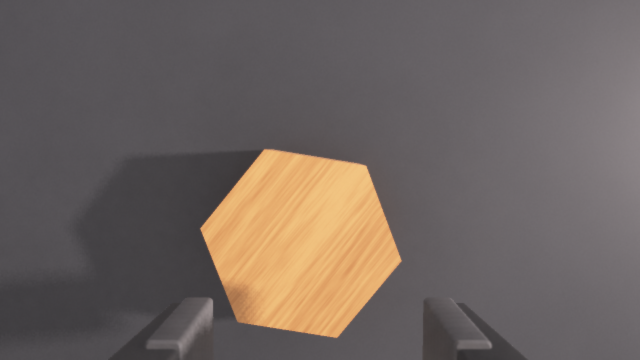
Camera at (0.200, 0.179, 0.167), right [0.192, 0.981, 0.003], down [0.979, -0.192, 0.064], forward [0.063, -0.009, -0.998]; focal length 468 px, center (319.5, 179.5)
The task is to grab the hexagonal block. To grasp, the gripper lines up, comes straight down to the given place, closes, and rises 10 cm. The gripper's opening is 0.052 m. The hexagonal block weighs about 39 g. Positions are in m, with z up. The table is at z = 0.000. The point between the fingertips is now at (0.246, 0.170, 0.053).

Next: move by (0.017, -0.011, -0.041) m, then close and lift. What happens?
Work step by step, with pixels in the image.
Open fingertips: (219, 343) and (372, 343)
Their height above the table: 0.012 m
Way in: clear.
The fingers overlap it by 0.014 m from their tips.
They only catch its edge, so the first finger pushes it aside.
Answer: A finger catches its edge, and pushes it aside.

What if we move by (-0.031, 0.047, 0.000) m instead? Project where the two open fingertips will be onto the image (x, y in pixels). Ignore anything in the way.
(378, 180) and (590, 180)
